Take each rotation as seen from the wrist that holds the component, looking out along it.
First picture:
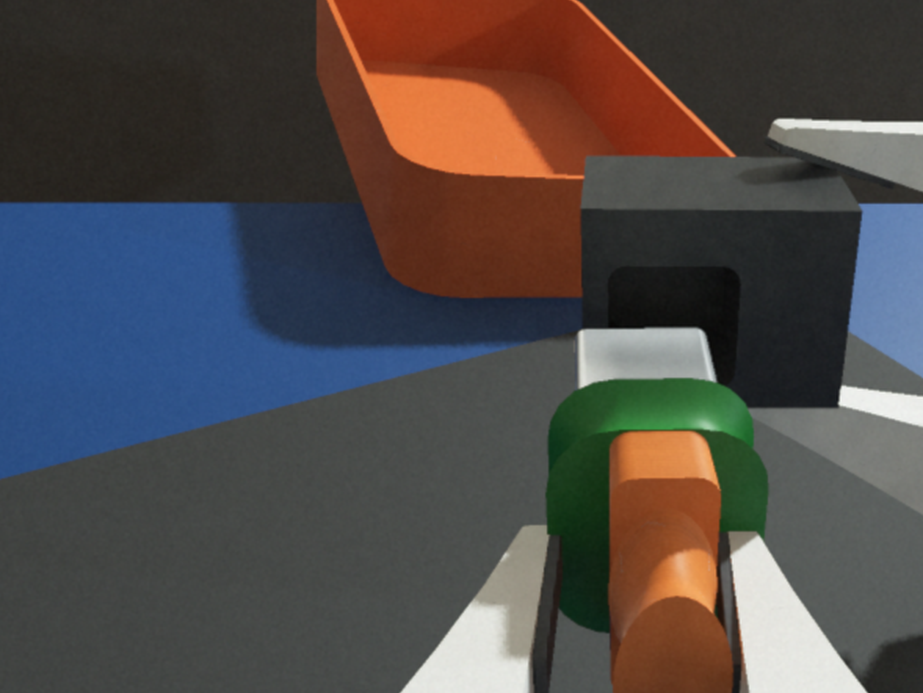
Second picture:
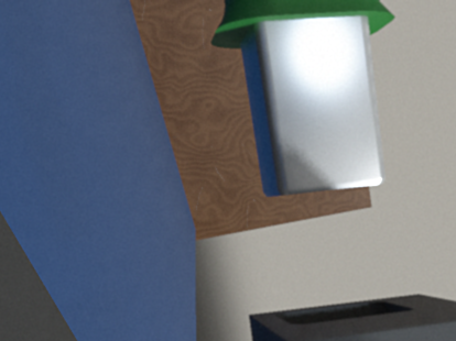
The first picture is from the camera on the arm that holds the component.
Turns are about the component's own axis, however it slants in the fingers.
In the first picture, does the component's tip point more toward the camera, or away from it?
Away
